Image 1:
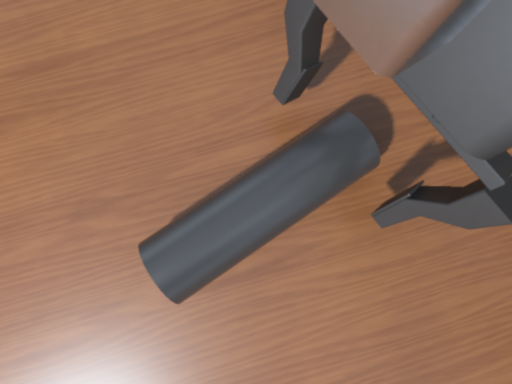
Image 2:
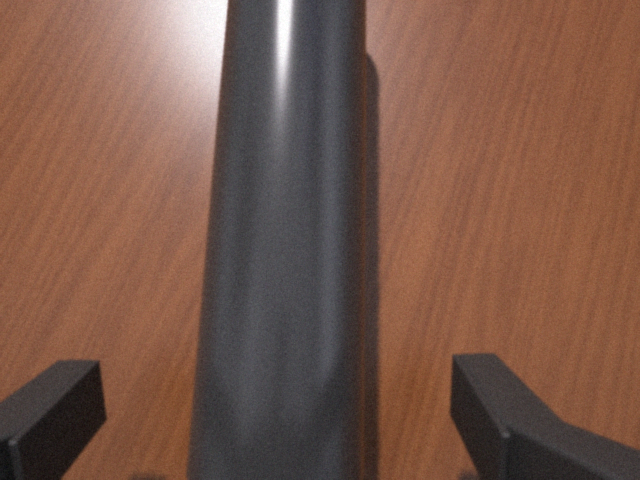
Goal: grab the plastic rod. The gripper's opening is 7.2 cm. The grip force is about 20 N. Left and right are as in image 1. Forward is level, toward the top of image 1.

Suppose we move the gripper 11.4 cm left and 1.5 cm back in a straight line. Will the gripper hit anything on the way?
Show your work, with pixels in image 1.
Path of the gripper's tip: (333, 153) to (113, 180)
Height above the table: 2.7 cm to 2.7 cm
After 3.9 cm, a finger hits the plastic rod at (311, 210).
Answer: Yes.
